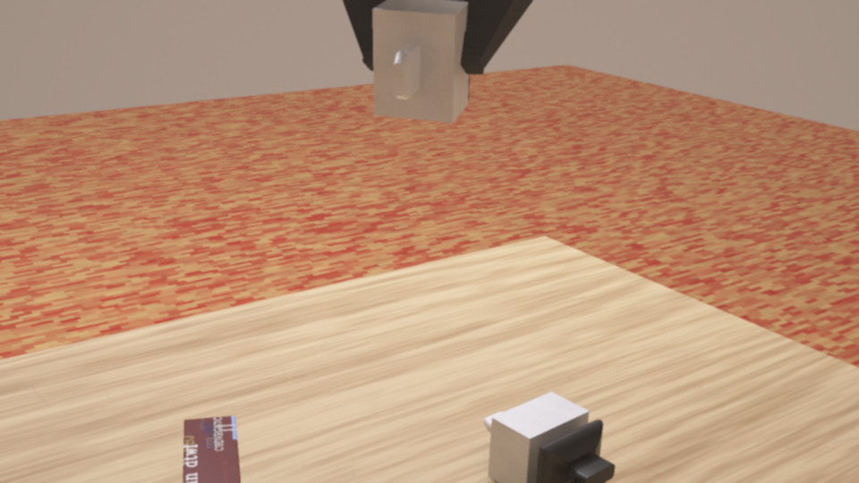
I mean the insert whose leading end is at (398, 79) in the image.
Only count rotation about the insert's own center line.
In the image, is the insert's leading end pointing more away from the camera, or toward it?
Toward
